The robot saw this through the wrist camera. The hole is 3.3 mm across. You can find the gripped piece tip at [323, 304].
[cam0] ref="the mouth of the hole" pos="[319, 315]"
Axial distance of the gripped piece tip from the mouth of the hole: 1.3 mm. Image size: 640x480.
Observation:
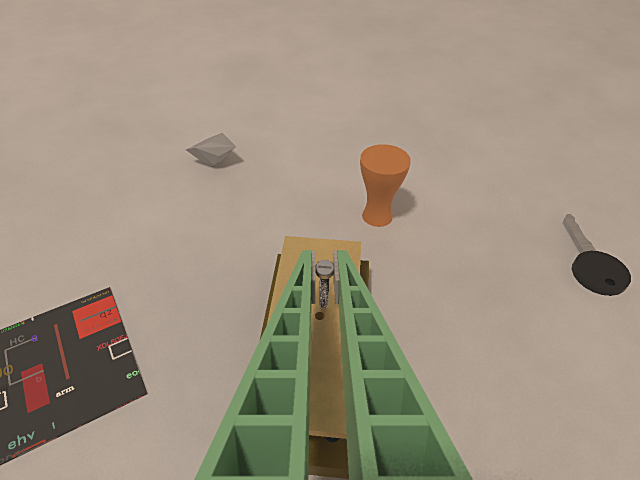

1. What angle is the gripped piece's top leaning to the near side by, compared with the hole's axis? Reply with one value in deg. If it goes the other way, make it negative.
9
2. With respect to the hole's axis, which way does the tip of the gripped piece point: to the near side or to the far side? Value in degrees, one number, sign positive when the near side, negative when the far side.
-9
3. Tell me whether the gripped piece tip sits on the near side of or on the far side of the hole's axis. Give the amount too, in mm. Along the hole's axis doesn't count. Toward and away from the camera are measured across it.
far side, 3.7 mm
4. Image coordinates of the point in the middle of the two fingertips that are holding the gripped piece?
[324, 261]
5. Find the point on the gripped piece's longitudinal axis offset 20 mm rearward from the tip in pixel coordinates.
[324, 275]
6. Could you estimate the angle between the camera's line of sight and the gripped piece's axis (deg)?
26 degrees
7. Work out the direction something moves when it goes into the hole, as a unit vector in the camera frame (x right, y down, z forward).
[-0.01, 0.68, 0.73]
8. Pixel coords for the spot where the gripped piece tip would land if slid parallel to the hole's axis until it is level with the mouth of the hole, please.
[323, 306]
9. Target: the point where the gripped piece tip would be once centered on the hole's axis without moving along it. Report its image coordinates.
[319, 313]
